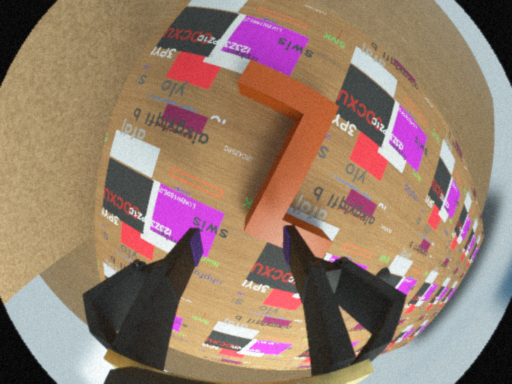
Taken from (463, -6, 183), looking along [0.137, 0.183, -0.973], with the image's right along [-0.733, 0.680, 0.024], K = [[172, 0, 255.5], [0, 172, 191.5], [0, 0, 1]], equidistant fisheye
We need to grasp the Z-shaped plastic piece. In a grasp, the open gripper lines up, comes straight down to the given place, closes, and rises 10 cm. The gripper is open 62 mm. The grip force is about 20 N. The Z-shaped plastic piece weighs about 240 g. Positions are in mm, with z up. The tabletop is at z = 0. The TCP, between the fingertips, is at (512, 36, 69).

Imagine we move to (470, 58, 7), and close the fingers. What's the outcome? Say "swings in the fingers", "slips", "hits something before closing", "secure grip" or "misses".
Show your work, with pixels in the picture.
Open fingertips: (258, 202) and (313, 200)
Their height above the table: 7 mm
Way in: a finger hits the Z-shaped plastic piece at (258, 221).
Answer: hits something before closing

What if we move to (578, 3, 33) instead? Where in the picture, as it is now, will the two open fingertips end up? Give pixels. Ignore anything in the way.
(153, 236) and (204, 238)

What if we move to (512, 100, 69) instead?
(258, 286) and (324, 278)

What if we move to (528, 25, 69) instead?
(179, 242) and (257, 242)

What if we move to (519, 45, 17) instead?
(217, 226) and (275, 224)
